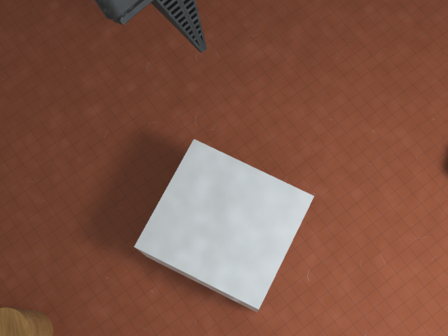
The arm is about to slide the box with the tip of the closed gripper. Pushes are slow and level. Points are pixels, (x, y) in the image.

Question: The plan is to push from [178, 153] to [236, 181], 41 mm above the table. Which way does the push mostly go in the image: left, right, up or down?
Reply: right

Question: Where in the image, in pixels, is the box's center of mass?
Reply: [226, 228]

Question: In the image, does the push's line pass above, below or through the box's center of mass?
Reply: Above it

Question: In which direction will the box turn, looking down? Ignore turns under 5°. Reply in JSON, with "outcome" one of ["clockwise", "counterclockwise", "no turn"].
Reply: {"outcome": "clockwise"}
